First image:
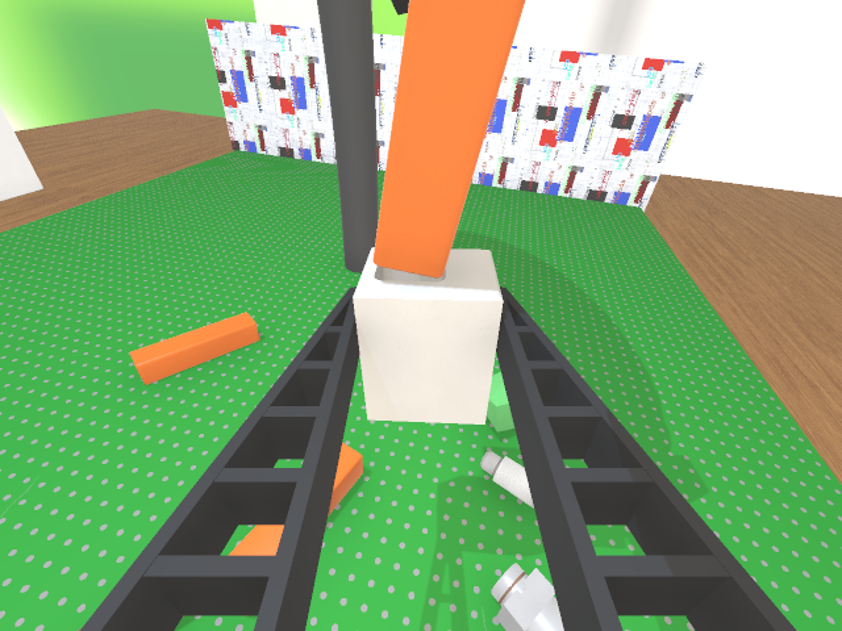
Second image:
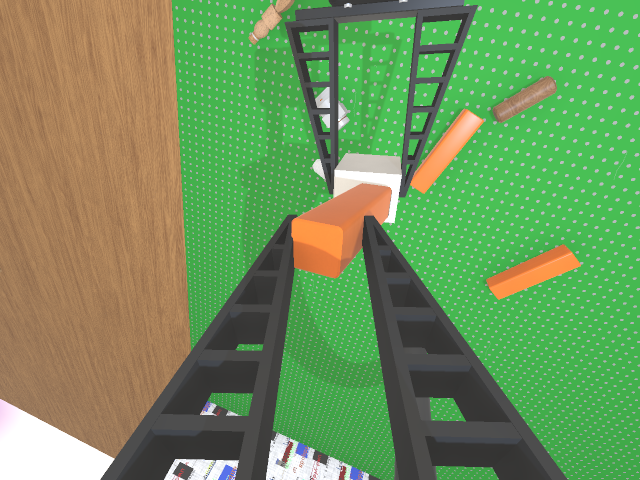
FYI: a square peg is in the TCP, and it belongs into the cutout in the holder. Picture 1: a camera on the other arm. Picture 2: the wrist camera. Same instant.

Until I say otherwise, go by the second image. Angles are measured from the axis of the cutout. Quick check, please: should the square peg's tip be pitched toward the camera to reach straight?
Yes

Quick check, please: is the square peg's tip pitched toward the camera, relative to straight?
No

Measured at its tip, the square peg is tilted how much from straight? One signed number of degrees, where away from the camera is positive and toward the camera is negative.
+7°

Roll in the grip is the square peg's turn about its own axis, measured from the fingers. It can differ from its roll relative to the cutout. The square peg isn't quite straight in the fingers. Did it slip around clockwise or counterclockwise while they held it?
It slipped around clockwise, 3 degrees.

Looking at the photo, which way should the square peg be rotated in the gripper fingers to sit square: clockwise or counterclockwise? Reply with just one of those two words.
counterclockwise

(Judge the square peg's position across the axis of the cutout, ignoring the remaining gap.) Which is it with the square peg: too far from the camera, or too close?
Too close to the camera, 3.3 mm.

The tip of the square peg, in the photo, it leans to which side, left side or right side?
right
